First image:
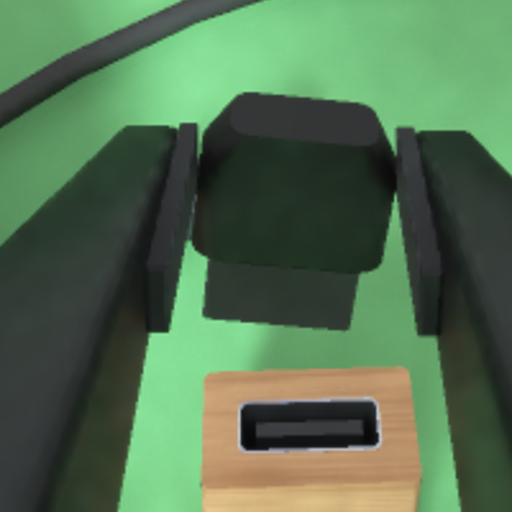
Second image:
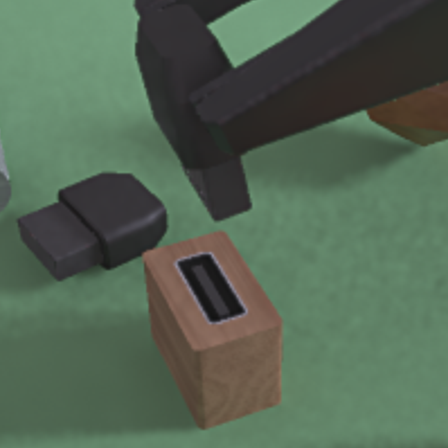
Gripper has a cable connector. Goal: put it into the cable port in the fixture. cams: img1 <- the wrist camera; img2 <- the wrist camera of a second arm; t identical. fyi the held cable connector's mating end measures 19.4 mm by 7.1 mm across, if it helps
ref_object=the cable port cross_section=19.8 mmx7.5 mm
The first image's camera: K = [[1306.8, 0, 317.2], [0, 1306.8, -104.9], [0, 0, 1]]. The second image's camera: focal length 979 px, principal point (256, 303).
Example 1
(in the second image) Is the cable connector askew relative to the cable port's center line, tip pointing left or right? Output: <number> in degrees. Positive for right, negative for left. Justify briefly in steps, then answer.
Tip at (216, 189)
30 mm back along its center line: (176, 33)
If it were straight, that would be at (210, 34)
The difference has a component of 33.7 px left
At about 6.42 px/mm, that's 33.7 / 6.42 = 5.2 mm
Its top leans asin(5.2 / 30) = 10° that way, so its tip points right
Answer: 10
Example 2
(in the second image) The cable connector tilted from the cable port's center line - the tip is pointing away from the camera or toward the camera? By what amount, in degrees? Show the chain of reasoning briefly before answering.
If it were straight, the cable connector would be seen about 53° from end-on
It's seen about 57° from end-on
Its top leans 57 - 53 = 4° away from the camera, so its tip points toward the camera
Answer: toward, 4 degrees
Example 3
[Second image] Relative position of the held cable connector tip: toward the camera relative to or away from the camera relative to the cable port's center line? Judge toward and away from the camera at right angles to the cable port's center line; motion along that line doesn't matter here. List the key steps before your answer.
The second image: tip at (216, 189), cable port at (210, 286)
The first image: tip at (276, 306), cable port at (309, 425)
Let g be the gap along the axis, d the offset away from the second image's camera, and s the offset to the right in the second image
s ≈ 2.1 mm
In the second image it looks 17.2 mm out along the axis: 0.73 g + 0.68 d = 17.2
In the first image it looks -4.9 mm across the axis (right is positive): 0.96 d - 0.27 s = -4.9
Solving: g = 27.8 mm, d = -4.5 mm
Answer: toward
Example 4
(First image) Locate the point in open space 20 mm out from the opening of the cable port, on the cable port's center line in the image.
(312, 338)
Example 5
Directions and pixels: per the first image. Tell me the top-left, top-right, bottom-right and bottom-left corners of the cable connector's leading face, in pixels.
(205, 281), (348, 294), (350, 333), (201, 319)
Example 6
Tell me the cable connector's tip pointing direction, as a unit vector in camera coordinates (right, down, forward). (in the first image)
[-0.13, 0.89, 0.44]
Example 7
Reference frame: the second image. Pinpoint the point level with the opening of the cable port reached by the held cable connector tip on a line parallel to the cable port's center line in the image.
(221, 301)
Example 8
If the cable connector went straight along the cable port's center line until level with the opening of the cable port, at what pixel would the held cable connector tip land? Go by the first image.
(275, 428)
